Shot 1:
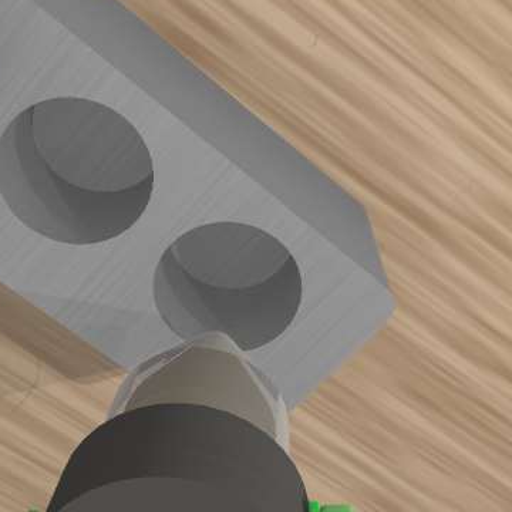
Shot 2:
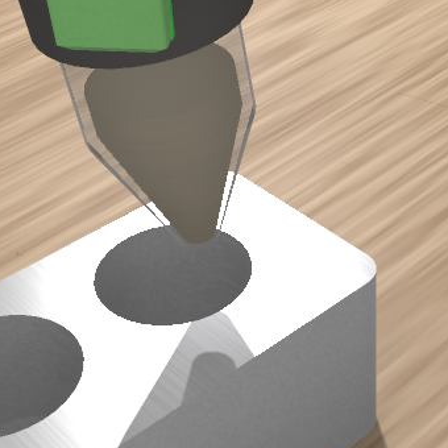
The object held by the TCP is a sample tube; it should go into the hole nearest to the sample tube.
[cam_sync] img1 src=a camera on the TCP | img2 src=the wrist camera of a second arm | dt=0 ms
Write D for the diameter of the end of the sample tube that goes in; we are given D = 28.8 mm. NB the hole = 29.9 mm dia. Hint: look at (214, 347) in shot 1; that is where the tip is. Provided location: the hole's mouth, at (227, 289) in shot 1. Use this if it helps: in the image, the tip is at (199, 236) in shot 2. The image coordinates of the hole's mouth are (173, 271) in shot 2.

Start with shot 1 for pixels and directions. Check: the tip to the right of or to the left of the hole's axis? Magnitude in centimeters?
0.2 cm left

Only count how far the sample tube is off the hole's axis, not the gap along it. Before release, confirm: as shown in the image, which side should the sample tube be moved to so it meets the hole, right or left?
Right

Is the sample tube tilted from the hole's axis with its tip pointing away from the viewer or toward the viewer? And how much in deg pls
4° away

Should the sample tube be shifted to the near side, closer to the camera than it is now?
Yes

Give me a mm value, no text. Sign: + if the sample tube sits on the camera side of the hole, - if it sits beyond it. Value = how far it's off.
-7

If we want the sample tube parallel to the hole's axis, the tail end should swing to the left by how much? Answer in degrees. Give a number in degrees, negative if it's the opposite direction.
-3

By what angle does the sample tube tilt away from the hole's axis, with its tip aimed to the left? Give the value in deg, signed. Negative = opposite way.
-3

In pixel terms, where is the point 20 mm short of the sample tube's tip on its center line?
(203, 406)

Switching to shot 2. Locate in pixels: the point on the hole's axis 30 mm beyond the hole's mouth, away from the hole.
(152, 138)

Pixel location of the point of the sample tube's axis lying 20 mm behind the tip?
(177, 146)

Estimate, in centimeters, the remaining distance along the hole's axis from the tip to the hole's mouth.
1.1 cm

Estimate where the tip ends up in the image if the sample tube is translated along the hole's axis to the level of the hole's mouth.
(205, 280)

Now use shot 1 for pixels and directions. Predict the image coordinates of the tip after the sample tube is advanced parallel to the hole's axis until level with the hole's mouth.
(217, 318)

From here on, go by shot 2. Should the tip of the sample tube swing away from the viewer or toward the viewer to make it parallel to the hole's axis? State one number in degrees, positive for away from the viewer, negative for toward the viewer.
-1
